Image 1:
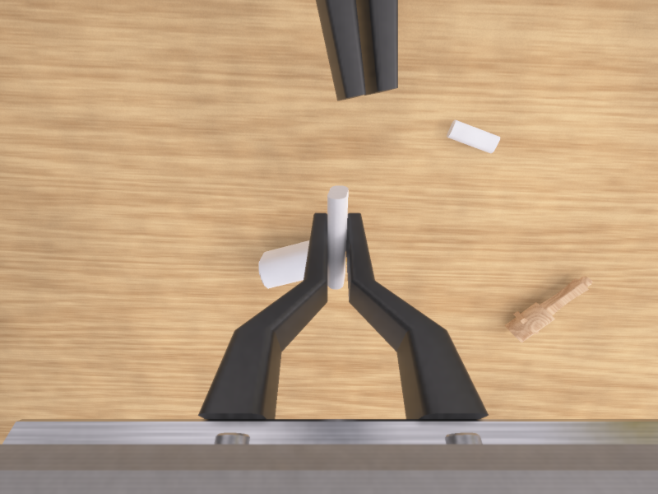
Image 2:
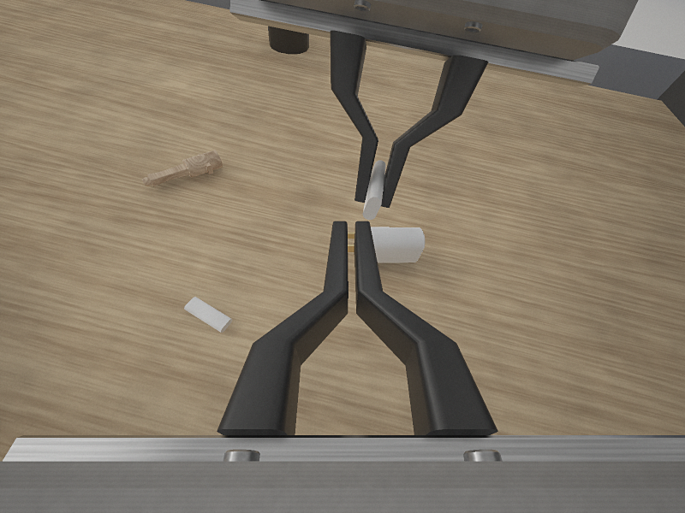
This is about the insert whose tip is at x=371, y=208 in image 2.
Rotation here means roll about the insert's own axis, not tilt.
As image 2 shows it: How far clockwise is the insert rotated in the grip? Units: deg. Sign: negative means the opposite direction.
+9

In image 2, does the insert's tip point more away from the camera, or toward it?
toward

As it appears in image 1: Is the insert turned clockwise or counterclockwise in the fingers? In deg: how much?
clockwise, 9 degrees

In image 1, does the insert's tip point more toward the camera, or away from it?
toward

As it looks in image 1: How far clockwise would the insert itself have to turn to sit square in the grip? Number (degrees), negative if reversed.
-9
